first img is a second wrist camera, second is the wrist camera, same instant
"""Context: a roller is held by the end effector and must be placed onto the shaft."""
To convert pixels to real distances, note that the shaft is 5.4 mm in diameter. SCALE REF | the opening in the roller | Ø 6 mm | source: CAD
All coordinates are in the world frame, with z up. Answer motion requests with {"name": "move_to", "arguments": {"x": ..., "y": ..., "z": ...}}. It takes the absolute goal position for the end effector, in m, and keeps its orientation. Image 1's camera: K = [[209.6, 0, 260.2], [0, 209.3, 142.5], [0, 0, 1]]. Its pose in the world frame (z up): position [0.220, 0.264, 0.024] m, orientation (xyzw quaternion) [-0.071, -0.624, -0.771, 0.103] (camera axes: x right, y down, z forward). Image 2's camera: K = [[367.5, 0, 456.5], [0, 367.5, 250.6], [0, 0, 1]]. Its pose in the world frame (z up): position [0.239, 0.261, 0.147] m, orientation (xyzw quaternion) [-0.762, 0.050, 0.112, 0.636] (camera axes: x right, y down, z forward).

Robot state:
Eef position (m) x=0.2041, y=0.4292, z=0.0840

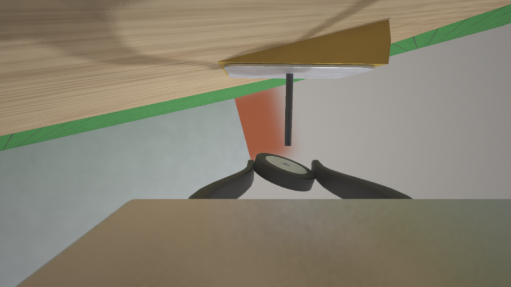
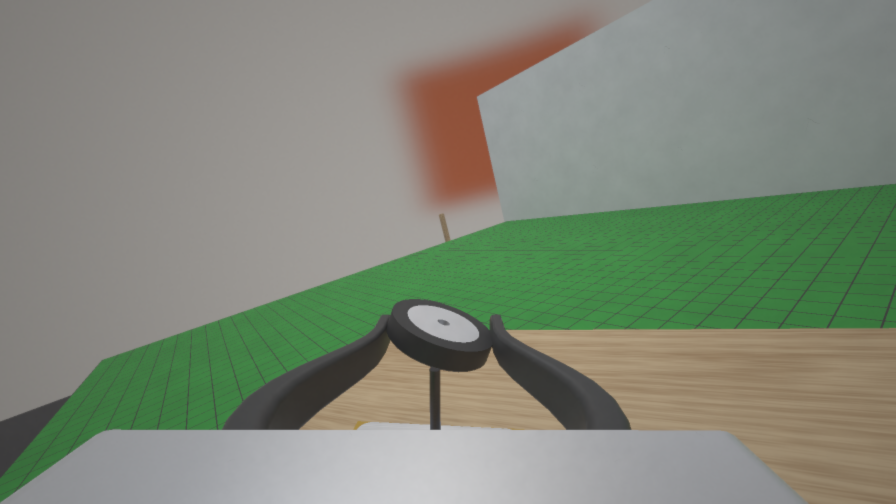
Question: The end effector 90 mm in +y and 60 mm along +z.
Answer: {"name": "move_to", "arguments": {"x": 0.2041, "y": 0.5192, "z": 0.1440}}
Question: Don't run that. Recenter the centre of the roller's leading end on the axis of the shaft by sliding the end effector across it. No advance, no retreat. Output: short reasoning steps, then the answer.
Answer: Now at x=0.2041, y=0.4292, z=0.0840
Move by x=-0.0014, y=0.0022, z=0.0003
x: 0.2041 - 0.0014 = 0.2027
y: 0.4292 + 0.0022 = 0.4314
z: 0.0840 + 0.0003 = 0.0843
=> {"name": "move_to", "arguments": {"x": 0.2027, "y": 0.4314, "z": 0.0843}}
